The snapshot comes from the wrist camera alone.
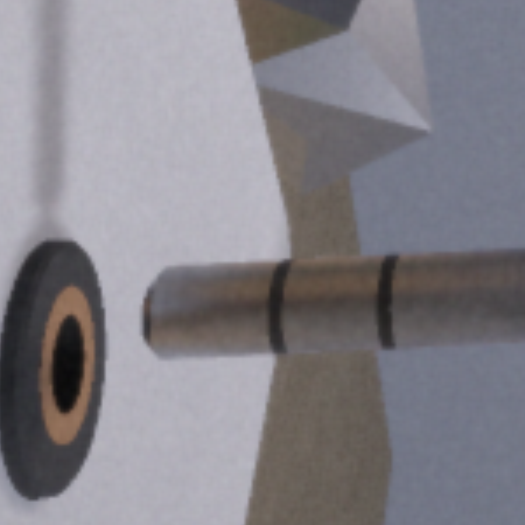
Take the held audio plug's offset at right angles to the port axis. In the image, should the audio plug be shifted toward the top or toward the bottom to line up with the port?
Toward the bottom
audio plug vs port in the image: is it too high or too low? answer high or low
high
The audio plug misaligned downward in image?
No
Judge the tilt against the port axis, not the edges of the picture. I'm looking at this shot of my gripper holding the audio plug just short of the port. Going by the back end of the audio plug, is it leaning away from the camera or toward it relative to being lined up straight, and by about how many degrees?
Toward the camera, 3°
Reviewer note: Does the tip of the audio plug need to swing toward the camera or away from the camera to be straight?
The tip needs to swing 3° toward the camera.
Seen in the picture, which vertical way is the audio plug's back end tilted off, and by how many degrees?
Down, 3°
